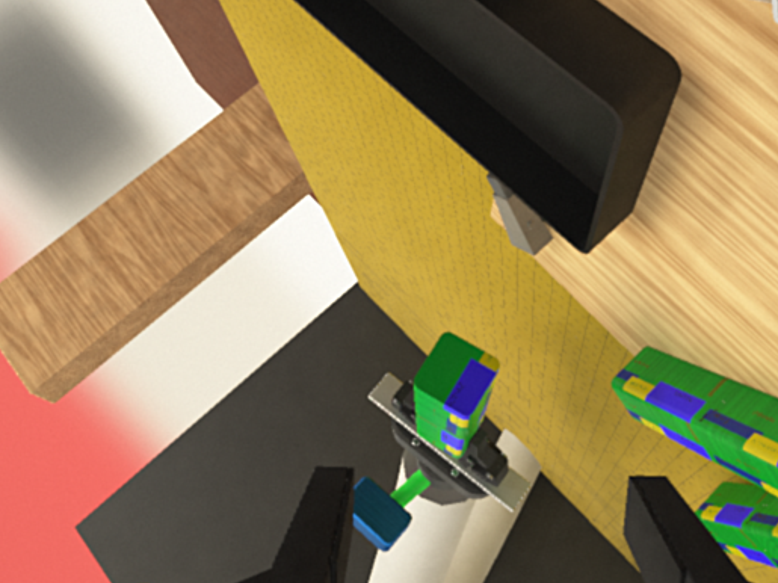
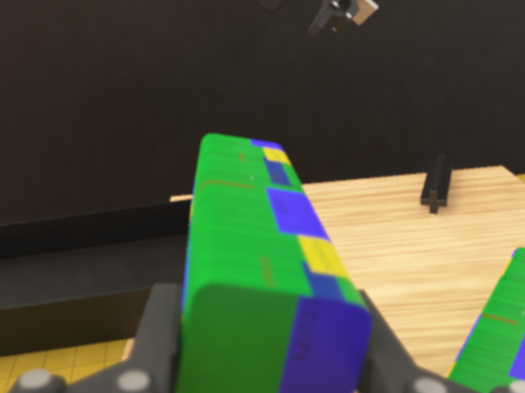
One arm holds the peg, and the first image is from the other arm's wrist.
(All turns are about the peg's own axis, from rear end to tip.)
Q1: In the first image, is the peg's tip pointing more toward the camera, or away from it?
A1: Toward
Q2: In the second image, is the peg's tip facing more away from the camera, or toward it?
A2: Away
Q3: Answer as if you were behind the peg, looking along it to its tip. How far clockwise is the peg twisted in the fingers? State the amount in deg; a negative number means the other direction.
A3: 7
